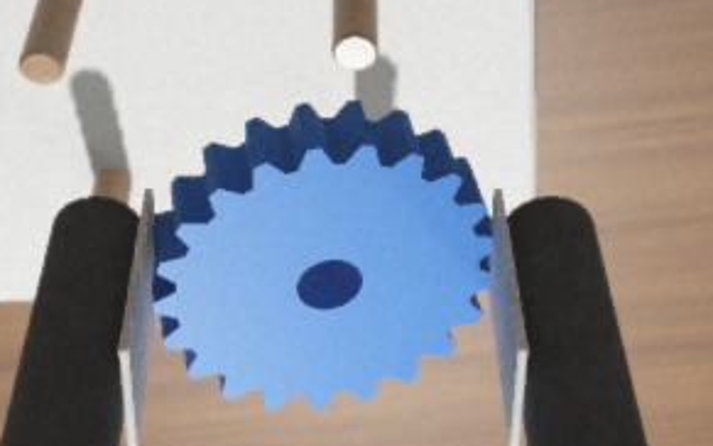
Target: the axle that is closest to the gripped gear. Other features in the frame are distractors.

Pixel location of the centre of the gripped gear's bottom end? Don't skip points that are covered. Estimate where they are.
[318, 235]
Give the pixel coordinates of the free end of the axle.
[355, 53]
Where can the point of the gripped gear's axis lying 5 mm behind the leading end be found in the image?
[325, 265]
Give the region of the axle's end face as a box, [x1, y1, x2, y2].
[335, 38, 374, 68]
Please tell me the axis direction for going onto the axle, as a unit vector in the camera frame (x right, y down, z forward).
[0.02, -0.51, 0.86]
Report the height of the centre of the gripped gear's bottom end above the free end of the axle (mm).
30.5 mm
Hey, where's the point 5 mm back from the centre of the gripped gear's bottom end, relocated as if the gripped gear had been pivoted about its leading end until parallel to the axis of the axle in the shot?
[317, 267]
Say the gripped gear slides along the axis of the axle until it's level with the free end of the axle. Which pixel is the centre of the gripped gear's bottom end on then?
[322, 70]
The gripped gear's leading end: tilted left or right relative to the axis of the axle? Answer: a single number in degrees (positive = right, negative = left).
-11
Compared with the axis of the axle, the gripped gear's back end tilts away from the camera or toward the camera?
Toward
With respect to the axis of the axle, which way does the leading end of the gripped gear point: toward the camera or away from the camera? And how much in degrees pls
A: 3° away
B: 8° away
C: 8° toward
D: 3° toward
A
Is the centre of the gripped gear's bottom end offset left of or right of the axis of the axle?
Left
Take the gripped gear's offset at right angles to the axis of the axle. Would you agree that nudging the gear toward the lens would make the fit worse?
No
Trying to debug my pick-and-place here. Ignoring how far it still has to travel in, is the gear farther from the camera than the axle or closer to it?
Farther
